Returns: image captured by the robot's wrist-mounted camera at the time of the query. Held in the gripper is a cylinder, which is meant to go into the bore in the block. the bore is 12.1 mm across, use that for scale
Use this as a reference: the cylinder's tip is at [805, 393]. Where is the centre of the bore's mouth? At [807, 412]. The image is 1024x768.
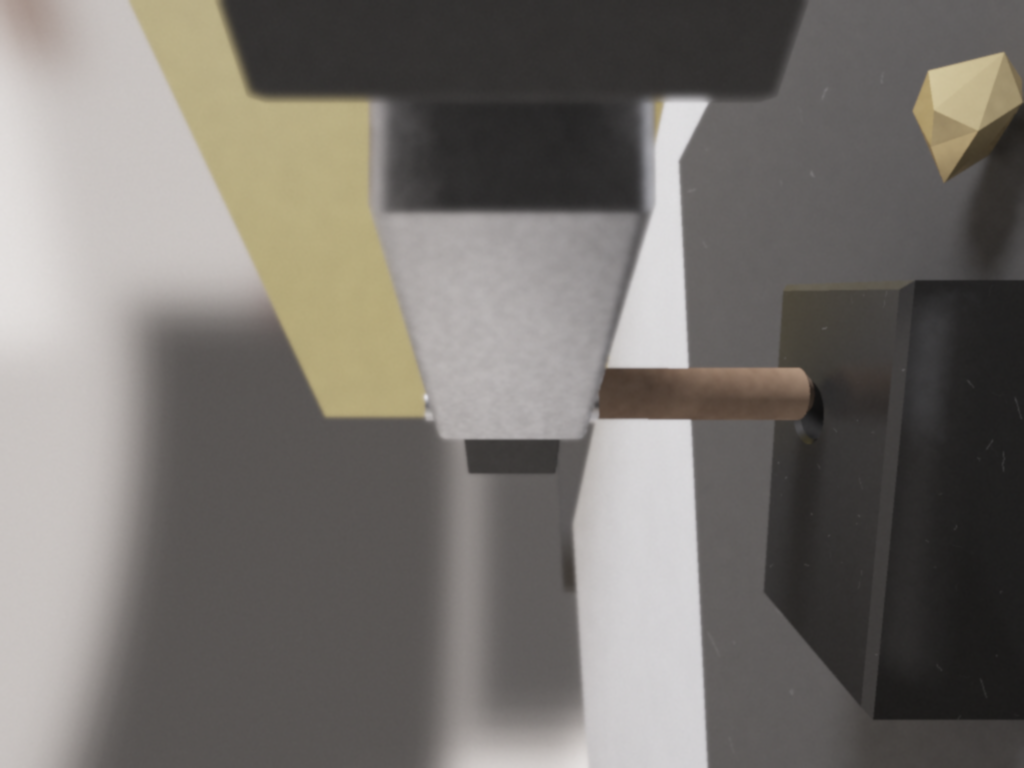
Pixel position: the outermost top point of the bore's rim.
[807, 385]

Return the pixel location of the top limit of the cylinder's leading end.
[805, 376]

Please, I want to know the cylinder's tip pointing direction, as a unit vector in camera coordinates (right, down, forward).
[1.00, 0.00, 0.00]

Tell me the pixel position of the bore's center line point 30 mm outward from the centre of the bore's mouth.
[673, 412]

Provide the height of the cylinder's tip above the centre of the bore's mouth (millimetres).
2.4 mm

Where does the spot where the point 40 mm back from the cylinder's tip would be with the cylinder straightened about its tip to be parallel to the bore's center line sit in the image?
[622, 393]

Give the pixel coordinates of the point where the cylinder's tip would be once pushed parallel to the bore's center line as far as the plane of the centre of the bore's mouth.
[816, 393]

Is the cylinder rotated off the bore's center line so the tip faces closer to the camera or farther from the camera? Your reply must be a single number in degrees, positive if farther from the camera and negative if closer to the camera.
0

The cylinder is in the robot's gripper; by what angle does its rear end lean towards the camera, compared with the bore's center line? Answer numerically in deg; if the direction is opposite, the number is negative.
0

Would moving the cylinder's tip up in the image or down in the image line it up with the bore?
Down

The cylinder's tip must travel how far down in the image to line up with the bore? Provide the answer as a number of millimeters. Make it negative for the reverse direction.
+4.0

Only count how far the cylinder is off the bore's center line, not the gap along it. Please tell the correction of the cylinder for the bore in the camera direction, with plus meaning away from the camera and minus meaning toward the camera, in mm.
+4.2 mm

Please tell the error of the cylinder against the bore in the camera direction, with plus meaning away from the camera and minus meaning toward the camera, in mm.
-4.2 mm

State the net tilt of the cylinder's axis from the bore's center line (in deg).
0 deg
